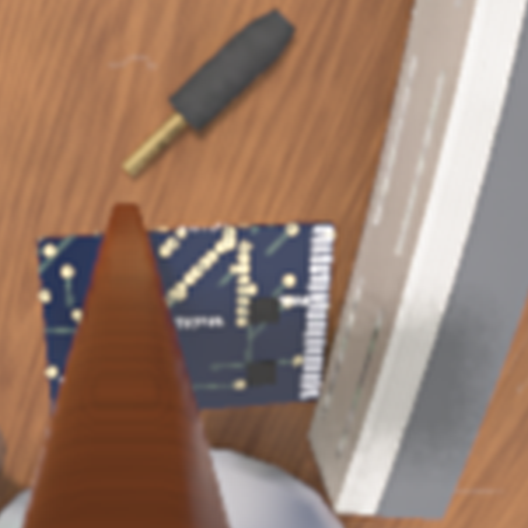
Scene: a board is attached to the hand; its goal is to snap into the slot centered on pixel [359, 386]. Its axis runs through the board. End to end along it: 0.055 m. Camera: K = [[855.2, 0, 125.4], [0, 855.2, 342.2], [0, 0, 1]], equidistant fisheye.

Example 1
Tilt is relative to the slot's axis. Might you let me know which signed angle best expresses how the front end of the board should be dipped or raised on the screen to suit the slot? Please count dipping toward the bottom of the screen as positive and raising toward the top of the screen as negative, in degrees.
+10°

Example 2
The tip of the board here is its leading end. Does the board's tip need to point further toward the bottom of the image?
Yes

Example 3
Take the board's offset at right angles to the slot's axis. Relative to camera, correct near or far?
Far
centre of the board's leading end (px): (326, 315)
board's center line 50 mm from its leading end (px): (72, 332)
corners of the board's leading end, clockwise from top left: (331, 221), (334, 224), (319, 400), (317, 395)
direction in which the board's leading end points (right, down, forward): [1.00, -0.07, 0.06]
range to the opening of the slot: 19.5 cm
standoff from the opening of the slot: 16.4 mm
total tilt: 10°
